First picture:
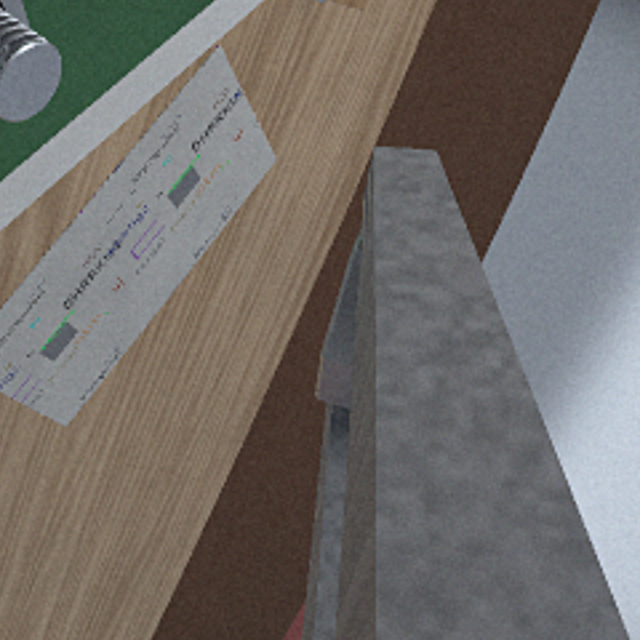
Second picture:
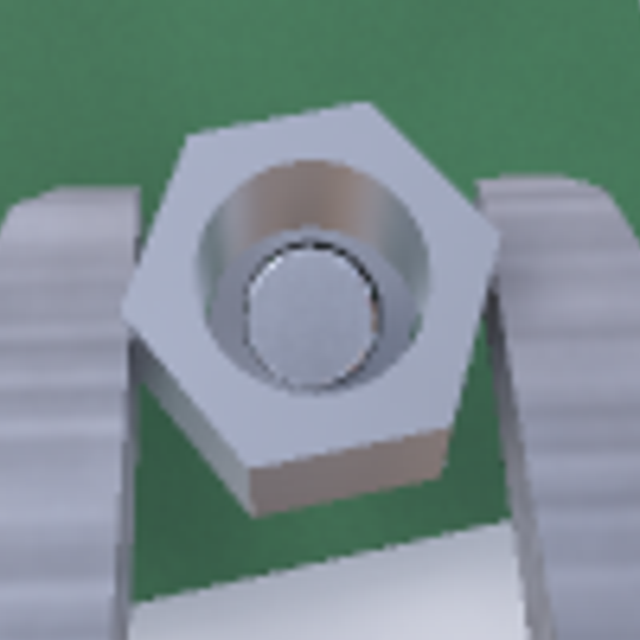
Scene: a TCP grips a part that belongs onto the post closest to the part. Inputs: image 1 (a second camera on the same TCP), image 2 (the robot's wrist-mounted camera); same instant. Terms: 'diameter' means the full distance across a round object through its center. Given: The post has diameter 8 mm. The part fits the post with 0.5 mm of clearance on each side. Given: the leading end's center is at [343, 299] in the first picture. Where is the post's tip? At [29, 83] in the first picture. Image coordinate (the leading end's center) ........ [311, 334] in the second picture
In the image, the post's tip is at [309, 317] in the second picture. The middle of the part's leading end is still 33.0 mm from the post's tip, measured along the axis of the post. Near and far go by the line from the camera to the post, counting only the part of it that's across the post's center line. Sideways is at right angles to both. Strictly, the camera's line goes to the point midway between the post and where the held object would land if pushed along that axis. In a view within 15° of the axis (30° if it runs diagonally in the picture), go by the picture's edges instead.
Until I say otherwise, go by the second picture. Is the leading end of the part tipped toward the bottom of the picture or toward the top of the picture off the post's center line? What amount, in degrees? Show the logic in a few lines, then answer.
Leading end at [311, 334]
10 mm back along its center line: [313, 239]
If it were straight, that would be at [307, 343]
The difference has a component of 104.5 px toward the top of the picture
At about 29.57 px/mm, that's 104.5 / 29.57 = 3.5 mm
Its back end leans asin(3.5 / 10) = 20° that way, so its leading end points toward the bottom of the picture
Answer: Down, 20°
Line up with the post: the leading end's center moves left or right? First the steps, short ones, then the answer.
Leading end at [311, 334], post at [309, 317]
Gap along the axis ≈ 33.0 mm
Pushed straight on, it lands at [320, 316]
Its miss has a component of 10.5 px right
Scale that way ≈ 16.84 px/mm
Offset = 10.5 / 16.84 = 0.6 mm
Answer: Left
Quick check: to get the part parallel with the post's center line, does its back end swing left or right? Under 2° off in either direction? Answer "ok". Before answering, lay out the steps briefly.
Leading end at [311, 334]
10 mm back along its center line: [313, 239]
If it were straight, that would be at [307, 343]
The difference has a component of 6.8 px right
At about 27.82 px/mm, that's 6.8 / 27.82 = 0.2 mm
Its back end leans asin(0.2 / 10) = 1° that way, so its leading end points left
Answer: ok
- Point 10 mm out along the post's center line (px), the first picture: [110, 140]
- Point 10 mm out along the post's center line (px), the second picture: [306, 321]
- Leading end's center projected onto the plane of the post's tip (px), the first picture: [30, 88]
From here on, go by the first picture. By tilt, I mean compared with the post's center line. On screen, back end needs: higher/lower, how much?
Lower, 16°
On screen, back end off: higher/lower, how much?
Higher, 16°
